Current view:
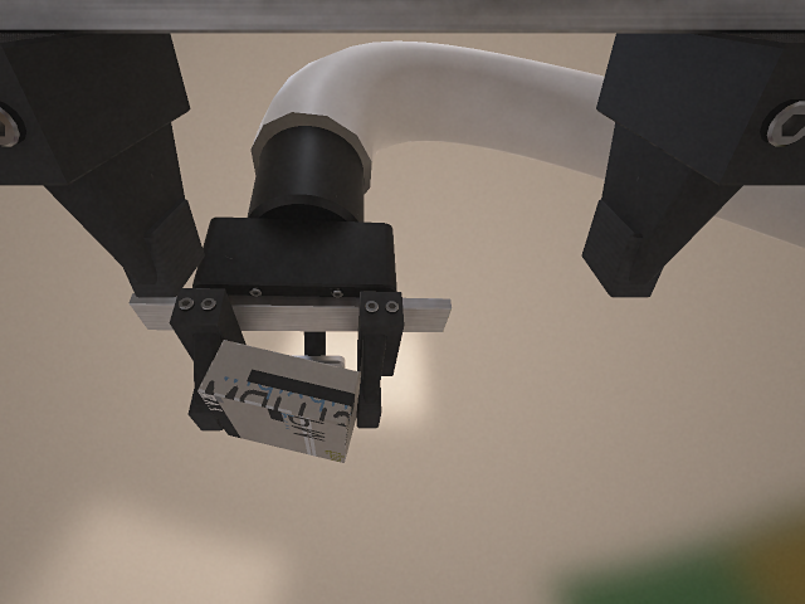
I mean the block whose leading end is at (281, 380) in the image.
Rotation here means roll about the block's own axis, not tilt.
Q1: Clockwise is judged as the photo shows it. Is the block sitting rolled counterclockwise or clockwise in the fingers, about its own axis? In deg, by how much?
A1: 14 degrees clockwise
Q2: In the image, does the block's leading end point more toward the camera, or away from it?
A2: Toward
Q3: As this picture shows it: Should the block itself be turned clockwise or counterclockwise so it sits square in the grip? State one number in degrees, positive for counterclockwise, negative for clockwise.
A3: 14
